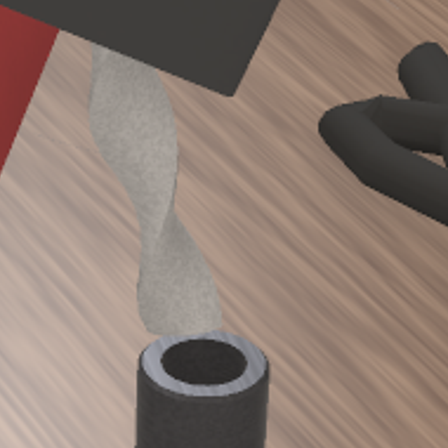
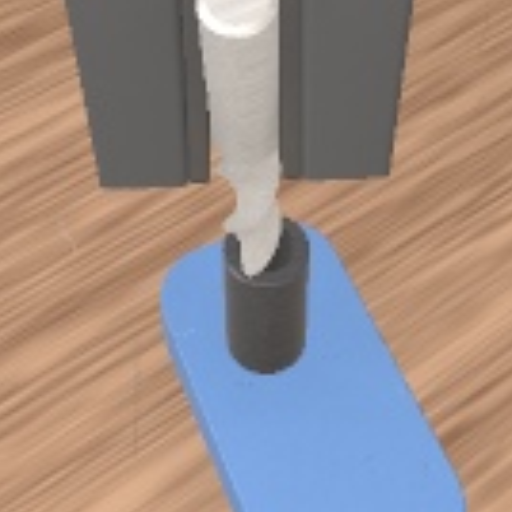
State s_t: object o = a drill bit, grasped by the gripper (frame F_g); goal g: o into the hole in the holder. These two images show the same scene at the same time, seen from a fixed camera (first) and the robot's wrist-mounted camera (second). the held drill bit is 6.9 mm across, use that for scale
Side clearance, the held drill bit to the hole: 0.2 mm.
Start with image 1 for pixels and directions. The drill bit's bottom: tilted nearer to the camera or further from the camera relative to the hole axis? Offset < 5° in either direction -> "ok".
ok
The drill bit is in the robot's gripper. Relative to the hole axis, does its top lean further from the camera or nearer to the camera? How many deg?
further, 2°
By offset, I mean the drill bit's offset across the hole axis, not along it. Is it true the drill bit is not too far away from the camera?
No
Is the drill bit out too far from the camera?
Yes
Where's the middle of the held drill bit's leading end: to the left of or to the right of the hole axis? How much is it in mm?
left, 2 mm
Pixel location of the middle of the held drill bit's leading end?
[184, 326]
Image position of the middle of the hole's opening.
[204, 362]
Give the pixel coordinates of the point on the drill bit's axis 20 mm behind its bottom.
[130, 116]
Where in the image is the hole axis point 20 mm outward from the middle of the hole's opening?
[213, 154]
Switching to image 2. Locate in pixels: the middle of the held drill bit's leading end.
[253, 250]
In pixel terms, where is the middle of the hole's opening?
[266, 247]
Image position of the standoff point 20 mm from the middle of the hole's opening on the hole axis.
[266, 150]
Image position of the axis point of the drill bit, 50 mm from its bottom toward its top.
[241, 70]
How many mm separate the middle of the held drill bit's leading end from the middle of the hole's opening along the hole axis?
2 mm
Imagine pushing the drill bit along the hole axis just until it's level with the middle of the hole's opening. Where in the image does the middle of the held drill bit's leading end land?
[254, 260]
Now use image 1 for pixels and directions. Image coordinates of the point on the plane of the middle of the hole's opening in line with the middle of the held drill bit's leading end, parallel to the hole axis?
[183, 349]
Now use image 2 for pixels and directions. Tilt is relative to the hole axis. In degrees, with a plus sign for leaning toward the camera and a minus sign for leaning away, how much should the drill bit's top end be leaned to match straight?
-15°
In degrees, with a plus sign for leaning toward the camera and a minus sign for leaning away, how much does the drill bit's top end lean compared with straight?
+15°
